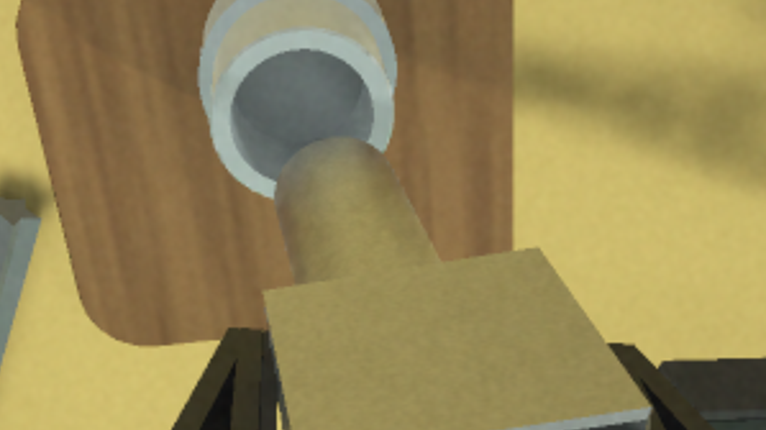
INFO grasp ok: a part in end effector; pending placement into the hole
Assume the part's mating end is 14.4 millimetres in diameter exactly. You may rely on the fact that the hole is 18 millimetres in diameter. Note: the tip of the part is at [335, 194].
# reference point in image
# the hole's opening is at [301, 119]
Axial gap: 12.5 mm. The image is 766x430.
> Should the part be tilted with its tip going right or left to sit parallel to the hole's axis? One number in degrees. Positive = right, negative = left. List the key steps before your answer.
Tip at [335, 194]
30 mm back along its center line: [386, 327]
If it were straight, that would be at [356, 330]
The difference has a component of 30.5 px right
At about 10.88 px/mm, that's 30.5 / 10.88 = 2.8 mm
Its rear end leans asin(2.8 / 30) = 5° that way, so its tip points left
Answer: 5
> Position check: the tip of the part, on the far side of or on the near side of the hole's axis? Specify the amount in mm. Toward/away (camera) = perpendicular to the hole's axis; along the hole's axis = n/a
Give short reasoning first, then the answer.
Tip at [335, 194], hole at [301, 119]
Gap along the axis ≈ 12.5 mm
Pushed straight in, it lands at [328, 152]
Its miss has a component of 37.0 px to the far side
Scale that way ≈ 7.42 px/mm
Offset = 37.0 / 7.42 = 5.0 mm
Answer: far side, 5.0 mm
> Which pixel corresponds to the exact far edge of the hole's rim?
[310, 184]
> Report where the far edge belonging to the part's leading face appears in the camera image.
[341, 247]
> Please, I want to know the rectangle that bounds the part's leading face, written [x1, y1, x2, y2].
[274, 136, 396, 248]
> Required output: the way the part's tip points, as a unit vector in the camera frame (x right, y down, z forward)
[-0.04, -0.51, 0.86]
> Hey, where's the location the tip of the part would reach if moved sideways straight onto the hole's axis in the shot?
[305, 158]
